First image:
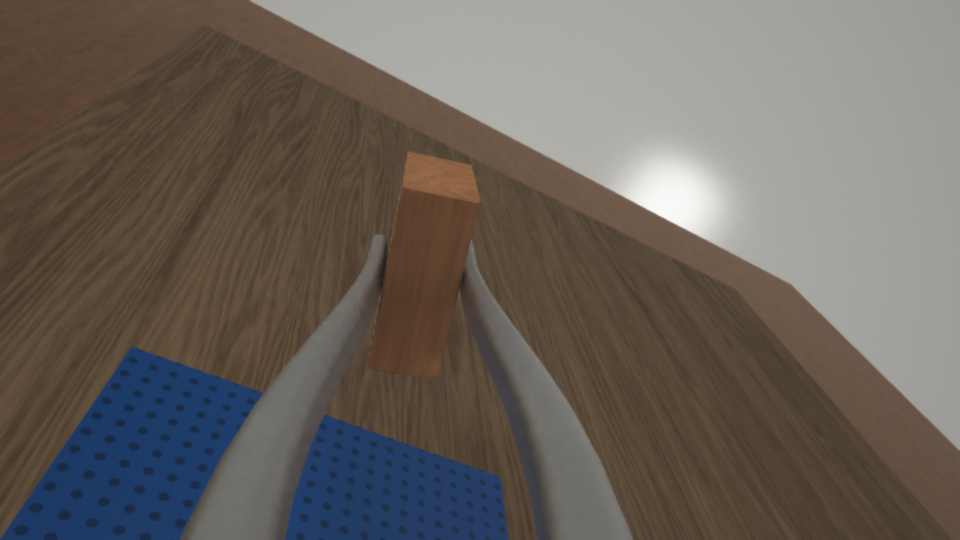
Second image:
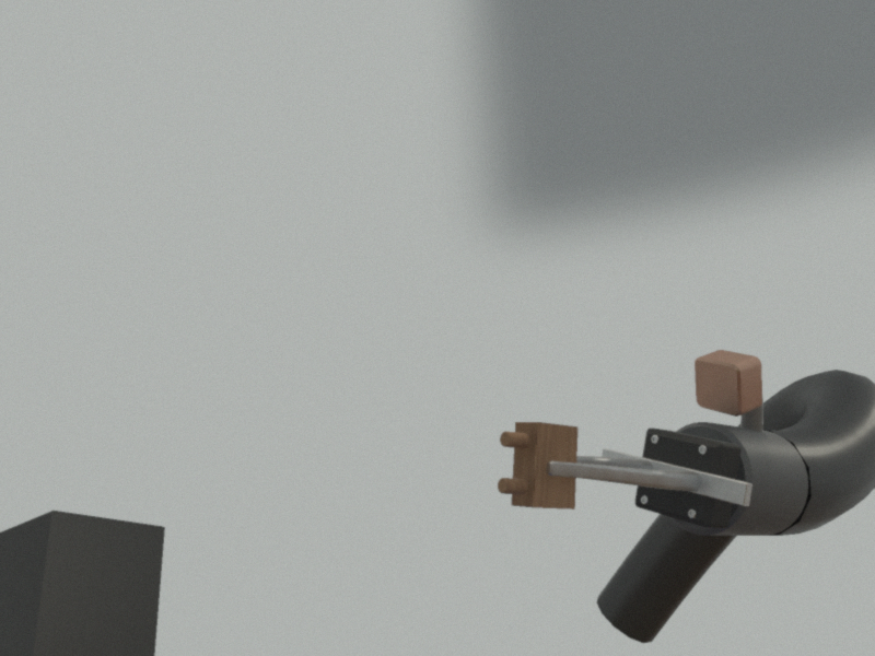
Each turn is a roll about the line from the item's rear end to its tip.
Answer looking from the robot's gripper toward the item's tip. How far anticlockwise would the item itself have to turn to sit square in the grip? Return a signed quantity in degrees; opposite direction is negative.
10
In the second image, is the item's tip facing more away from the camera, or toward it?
Toward
